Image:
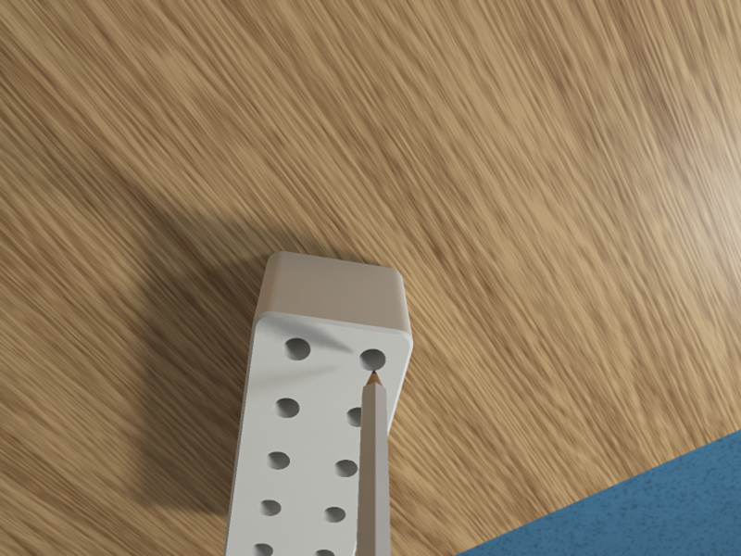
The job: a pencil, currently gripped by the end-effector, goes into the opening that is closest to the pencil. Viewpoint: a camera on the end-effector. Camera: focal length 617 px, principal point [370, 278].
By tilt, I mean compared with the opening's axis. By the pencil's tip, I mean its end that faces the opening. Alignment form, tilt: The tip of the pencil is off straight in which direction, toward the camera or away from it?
The tip is off straight by 6° away from the camera.
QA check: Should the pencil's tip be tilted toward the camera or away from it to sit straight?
The tip should be tilted 6° toward the camera.
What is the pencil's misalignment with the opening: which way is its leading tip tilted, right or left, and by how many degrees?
Right, 2 degrees
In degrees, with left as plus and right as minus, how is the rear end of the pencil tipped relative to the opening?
+2°
